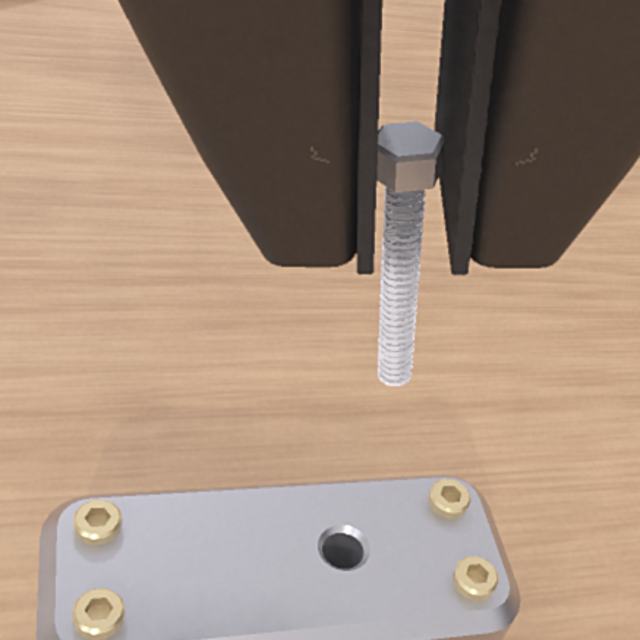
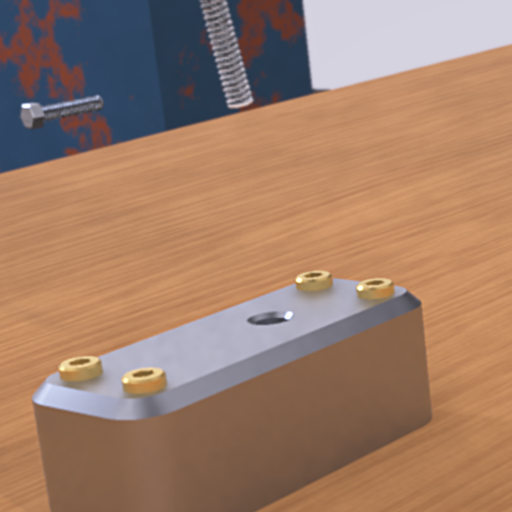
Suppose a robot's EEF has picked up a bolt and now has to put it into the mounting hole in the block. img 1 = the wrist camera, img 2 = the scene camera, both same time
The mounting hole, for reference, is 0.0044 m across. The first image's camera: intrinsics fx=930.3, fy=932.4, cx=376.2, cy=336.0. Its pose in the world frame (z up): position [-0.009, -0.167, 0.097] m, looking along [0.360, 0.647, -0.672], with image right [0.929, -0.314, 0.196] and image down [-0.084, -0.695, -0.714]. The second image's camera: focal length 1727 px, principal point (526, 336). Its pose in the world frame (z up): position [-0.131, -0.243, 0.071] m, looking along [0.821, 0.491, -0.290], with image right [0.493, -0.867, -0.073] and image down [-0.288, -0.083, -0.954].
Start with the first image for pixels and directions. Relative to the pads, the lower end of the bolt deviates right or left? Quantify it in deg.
0 degrees
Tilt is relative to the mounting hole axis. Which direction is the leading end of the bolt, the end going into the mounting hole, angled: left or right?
right
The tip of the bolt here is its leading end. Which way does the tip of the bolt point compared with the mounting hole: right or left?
Right
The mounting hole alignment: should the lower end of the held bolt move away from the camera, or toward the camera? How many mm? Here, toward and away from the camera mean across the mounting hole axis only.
toward, 1 mm
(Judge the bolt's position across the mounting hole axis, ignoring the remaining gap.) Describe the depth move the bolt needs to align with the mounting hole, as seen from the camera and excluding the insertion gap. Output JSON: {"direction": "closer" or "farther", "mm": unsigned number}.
{"direction": "closer", "mm": 1}
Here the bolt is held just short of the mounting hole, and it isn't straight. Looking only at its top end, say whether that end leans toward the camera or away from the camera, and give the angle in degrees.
Toward the camera, 3°
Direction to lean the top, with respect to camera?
Away from the camera.
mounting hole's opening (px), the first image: (343, 547)
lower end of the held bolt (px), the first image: (394, 375)
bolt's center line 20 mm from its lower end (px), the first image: (405, 179)
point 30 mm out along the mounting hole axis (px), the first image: (407, 340)
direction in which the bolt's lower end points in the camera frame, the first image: [-0.03, 0.72, 0.69]
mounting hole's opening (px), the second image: (270, 318)
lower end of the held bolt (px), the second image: (240, 103)
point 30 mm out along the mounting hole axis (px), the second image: (239, 60)
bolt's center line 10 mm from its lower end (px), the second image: (217, 17)
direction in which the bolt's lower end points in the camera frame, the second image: [0.19, 0.90, 0.40]
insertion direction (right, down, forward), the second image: [0.07, 0.95, 0.29]
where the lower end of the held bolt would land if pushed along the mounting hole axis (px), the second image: (266, 317)
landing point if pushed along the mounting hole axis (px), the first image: (344, 540)
